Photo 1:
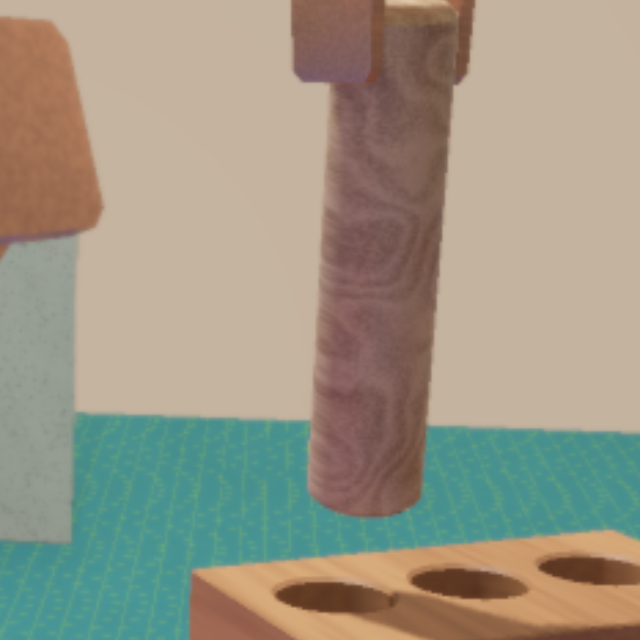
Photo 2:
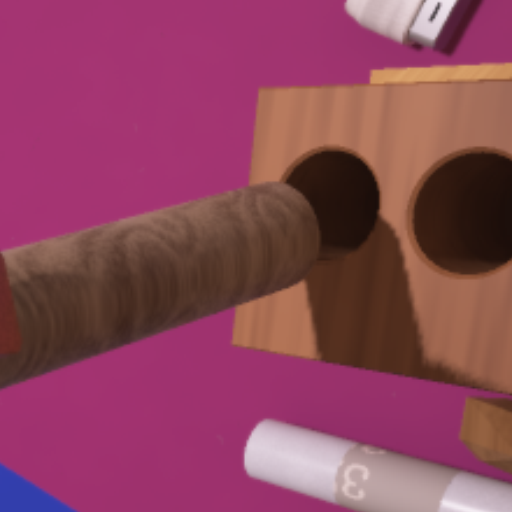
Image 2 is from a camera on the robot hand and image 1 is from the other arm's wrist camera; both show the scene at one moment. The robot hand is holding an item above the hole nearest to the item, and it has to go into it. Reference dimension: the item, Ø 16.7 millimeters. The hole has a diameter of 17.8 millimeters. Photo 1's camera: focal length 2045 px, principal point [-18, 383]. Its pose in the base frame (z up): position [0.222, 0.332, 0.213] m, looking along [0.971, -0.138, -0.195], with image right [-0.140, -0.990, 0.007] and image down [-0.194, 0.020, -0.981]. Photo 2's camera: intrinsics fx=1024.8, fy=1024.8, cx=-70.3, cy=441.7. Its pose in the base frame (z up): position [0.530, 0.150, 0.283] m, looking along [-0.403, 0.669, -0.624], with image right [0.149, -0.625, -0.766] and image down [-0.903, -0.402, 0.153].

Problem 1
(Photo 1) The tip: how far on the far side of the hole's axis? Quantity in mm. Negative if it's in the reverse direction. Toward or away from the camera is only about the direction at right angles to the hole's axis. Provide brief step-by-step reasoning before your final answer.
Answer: Photo 1: tip at [363, 496], hole at [335, 594]
Photo 2: tip at [277, 234], hole at [324, 206]
Let g be the gap along the axis, d the offset away from photo 1's camera, and s the offset to the right in photo 1
s ≈ 3.6 mm
In photo 1 it looks 14.6 mm out along the axis: 0.96 g + 0.29 d = 14.6
In photo 2 it looks 4.2 mm across the axis (down is positive): -0.83 d + 0.55 s = 4.2
Solving: g = 16.0 mm, d = -2.7 mm
Answer: -2.7
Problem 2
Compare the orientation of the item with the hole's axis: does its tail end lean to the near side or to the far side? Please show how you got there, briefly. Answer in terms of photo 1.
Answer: If it were straight, the item would be seen about 76° from end-on
It's seen about 65° from end-on
Its tail end leans 76 - 65 = 11° to the near side, so its tip points to the far side
Answer: Near side
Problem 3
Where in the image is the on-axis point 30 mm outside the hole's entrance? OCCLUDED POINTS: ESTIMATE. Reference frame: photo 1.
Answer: [343, 399]
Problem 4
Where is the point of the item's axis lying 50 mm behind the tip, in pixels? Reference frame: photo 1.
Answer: [385, 169]
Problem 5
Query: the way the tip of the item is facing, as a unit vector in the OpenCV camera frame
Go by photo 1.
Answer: [0.01, 0.93, 0.38]
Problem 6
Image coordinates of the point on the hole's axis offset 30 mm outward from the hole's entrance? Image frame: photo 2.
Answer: [217, 207]
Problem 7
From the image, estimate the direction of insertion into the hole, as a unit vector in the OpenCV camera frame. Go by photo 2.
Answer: [0.77, -0.15, 0.62]
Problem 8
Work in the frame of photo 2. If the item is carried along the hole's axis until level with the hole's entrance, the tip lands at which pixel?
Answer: [331, 232]
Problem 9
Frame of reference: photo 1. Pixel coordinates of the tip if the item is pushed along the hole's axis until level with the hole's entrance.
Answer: [359, 601]
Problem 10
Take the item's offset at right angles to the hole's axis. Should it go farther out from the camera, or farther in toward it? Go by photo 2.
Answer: Farther out from the camera, 1.4 mm.
